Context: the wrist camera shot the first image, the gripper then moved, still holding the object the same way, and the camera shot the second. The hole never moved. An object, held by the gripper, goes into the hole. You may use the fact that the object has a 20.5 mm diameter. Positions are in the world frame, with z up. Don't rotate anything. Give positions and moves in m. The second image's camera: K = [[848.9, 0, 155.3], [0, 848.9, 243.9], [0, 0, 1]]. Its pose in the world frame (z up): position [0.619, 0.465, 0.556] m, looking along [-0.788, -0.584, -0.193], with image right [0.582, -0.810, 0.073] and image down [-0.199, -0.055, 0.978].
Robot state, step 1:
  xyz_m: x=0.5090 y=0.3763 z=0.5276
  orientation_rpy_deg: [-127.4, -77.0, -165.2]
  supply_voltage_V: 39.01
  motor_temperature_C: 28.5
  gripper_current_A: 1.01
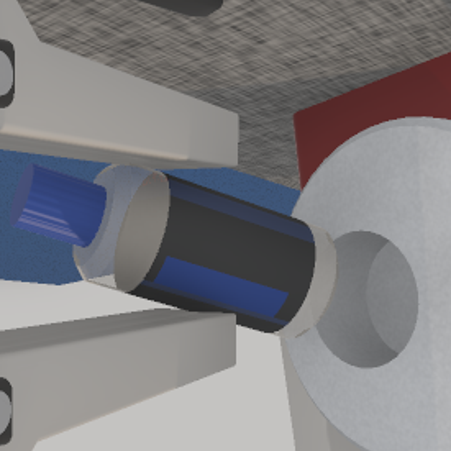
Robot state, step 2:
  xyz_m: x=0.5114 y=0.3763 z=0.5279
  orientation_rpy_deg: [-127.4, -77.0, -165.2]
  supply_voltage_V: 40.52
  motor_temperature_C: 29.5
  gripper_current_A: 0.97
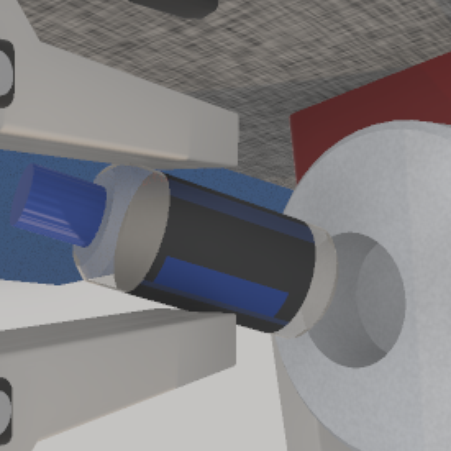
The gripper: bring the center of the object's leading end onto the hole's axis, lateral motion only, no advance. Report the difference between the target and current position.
x=0.0057 y=-0.0002 z=0.0037
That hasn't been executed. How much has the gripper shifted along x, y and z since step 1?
x=0.0024 y=0.0000 z=0.0003
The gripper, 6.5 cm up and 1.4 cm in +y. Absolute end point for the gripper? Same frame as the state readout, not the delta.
x=0.5114 y=0.3903 z=0.5929
